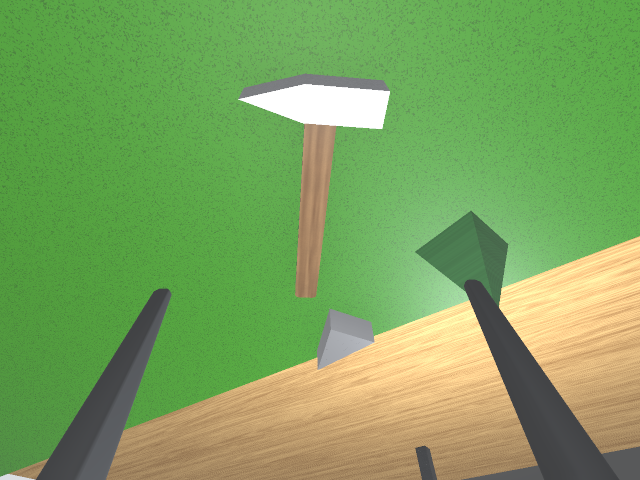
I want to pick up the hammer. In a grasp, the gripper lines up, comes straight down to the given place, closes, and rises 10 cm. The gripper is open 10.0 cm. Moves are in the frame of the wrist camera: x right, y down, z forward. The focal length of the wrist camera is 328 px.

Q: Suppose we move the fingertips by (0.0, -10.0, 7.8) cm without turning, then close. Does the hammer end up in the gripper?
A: Yes.
